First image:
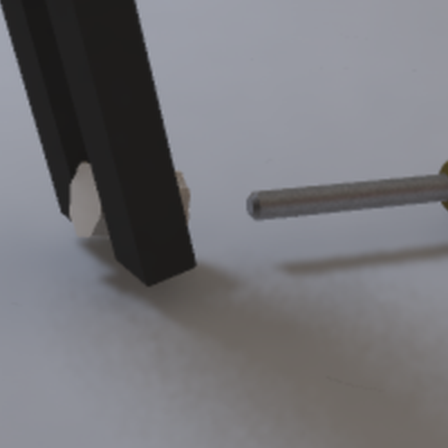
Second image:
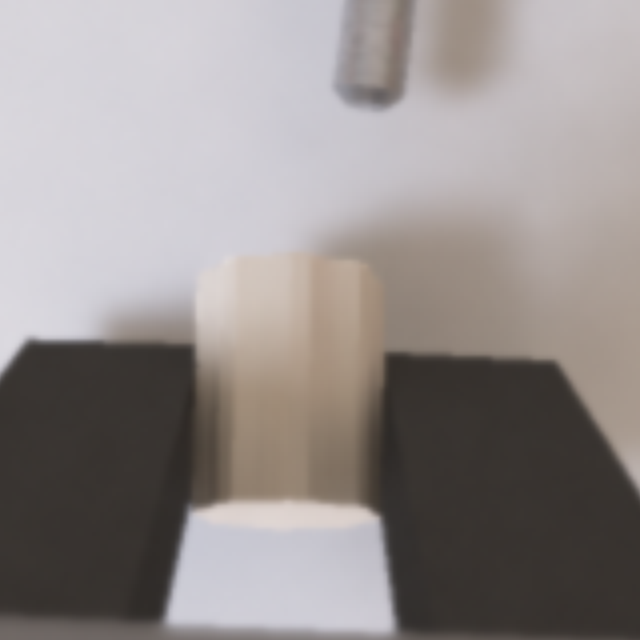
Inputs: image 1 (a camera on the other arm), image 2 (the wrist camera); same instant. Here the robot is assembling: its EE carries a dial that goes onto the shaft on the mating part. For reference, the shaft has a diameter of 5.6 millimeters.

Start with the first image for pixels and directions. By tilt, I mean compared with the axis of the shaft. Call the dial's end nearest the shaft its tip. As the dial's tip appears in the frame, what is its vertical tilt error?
Tip tilted down

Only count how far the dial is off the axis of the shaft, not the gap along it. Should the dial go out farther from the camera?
No

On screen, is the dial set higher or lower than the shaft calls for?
higher

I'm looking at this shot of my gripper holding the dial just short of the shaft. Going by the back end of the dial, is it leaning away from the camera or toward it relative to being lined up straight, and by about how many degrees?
Toward the camera, 10°
